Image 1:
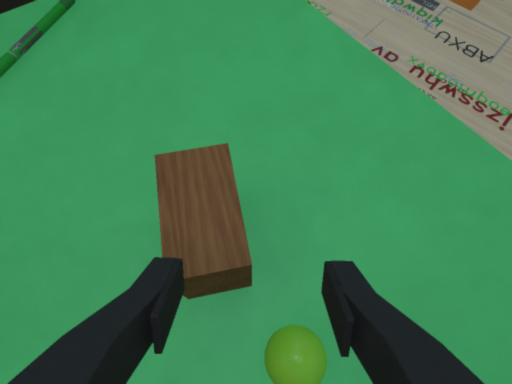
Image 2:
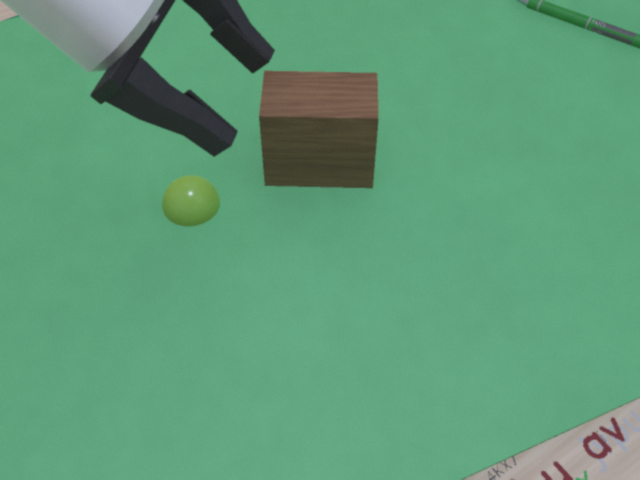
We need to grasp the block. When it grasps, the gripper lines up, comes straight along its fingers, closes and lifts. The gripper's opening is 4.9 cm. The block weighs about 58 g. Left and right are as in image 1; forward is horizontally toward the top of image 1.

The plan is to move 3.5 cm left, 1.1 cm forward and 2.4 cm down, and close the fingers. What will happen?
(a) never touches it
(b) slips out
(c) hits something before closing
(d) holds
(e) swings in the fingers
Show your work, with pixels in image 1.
Open fingertips: (115, 260) and (228, 262)
Their height above the table: 3.4 cm
Way in: a finger hits the block at (226, 269).
Answer: c

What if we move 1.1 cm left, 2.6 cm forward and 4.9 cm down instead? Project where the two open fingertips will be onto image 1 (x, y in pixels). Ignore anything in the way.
(186, 242) and (278, 244)

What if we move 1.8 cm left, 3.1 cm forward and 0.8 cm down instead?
(152, 203) and (269, 205)
